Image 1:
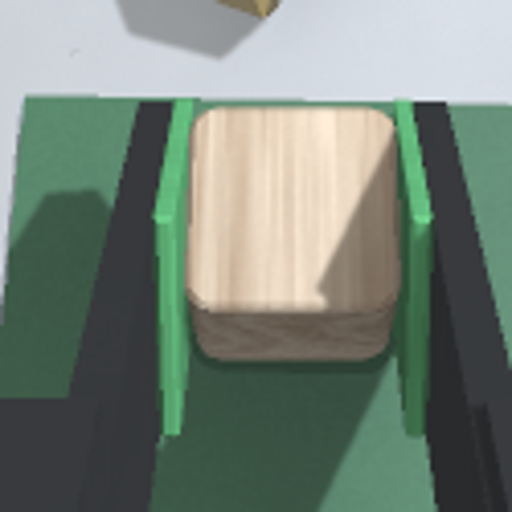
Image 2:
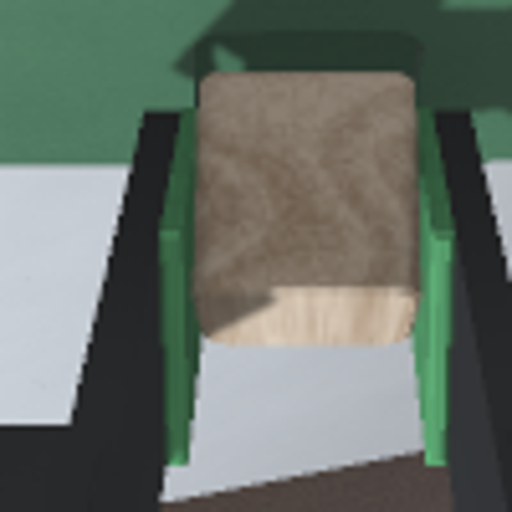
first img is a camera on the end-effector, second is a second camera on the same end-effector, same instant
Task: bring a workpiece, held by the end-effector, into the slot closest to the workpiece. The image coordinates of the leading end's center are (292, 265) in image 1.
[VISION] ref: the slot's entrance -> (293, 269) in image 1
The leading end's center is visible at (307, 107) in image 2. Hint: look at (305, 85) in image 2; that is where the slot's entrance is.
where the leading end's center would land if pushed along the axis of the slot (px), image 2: (306, 84)
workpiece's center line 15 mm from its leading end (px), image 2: (307, 260)

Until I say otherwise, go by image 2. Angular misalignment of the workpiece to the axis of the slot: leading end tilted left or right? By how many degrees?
1° right
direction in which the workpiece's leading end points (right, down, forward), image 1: [0.00, 0.47, 0.88]

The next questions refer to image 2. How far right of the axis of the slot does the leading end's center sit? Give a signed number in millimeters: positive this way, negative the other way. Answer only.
0.1
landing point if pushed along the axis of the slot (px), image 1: (293, 270)

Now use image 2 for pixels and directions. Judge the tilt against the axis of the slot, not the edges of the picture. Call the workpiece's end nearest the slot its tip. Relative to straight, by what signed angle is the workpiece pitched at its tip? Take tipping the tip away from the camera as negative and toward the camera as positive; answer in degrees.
+5°

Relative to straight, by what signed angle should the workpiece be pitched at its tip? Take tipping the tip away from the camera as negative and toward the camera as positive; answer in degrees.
-5°
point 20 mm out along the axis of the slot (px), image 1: (289, 229)
